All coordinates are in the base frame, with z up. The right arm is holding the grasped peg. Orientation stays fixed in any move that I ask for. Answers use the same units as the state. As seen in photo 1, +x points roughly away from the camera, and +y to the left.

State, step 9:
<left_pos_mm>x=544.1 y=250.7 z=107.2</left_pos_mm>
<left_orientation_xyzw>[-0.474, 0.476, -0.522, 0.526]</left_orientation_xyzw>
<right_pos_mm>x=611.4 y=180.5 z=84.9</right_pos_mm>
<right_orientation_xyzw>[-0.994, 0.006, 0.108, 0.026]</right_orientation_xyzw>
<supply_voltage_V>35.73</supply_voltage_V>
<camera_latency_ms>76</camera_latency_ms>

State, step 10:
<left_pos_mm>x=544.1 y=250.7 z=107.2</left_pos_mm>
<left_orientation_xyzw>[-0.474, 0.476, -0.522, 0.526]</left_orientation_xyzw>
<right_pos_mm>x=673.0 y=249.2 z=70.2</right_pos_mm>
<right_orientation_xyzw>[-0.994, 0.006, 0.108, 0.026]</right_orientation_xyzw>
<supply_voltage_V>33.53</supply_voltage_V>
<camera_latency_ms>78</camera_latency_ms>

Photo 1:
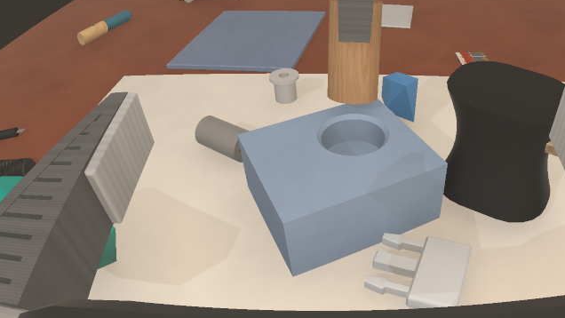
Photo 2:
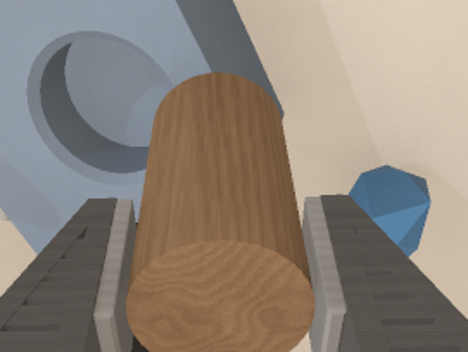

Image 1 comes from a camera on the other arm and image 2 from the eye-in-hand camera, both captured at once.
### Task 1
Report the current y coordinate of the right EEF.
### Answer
249.2
